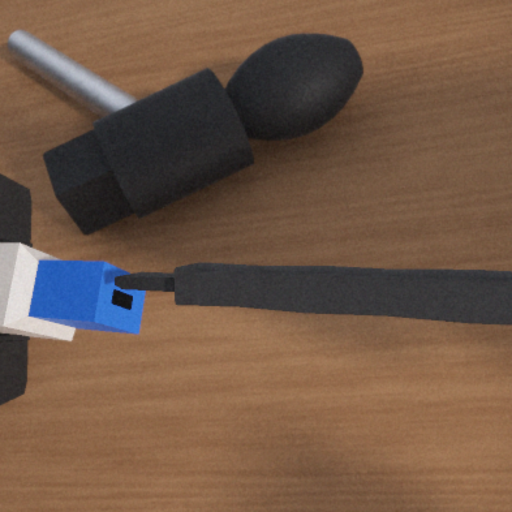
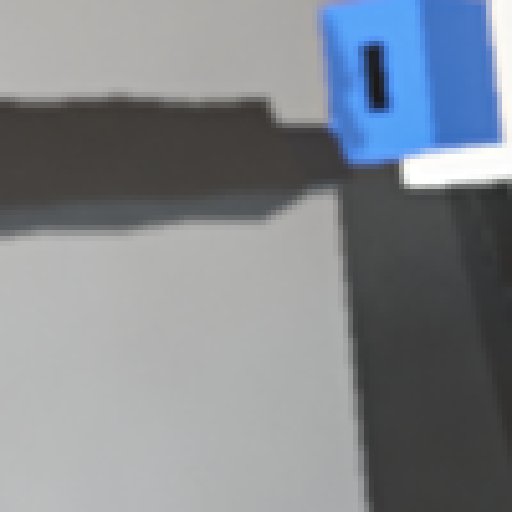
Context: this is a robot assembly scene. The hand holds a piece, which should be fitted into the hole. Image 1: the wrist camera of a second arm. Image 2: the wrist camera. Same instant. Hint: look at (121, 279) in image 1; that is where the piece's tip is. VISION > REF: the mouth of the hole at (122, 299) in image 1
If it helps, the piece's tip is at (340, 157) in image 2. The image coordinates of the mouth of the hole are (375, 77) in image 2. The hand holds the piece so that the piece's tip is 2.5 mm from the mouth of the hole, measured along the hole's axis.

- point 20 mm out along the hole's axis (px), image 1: (292, 310)
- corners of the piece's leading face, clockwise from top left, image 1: (114, 276), (127, 274), (128, 282), (114, 285)
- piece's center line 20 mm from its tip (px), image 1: (307, 288)
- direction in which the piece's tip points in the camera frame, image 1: [-0.91, -0.05, 0.42]
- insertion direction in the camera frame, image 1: [-0.91, -0.05, 0.42]
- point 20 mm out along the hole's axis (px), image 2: (172, 71)
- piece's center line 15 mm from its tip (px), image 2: (188, 162)
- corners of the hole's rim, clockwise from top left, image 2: (358, 43), (384, 39), (392, 111), (366, 114)
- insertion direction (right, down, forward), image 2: [0.51, -0.01, 0.86]
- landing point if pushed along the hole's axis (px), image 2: (362, 156)
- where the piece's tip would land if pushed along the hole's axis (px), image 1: (101, 279)
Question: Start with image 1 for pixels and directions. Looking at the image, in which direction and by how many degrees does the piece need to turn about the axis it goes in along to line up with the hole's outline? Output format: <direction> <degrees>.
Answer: clockwise 20.2
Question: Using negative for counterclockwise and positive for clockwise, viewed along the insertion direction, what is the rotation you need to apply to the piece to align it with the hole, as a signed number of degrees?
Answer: +20.2°
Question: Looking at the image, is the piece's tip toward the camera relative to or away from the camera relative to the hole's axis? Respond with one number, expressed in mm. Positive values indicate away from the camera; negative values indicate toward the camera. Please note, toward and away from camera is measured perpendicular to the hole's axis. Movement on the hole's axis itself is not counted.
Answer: -4.0
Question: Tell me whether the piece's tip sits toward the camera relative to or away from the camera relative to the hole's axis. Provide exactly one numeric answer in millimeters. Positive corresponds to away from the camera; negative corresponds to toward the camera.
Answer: -4.0
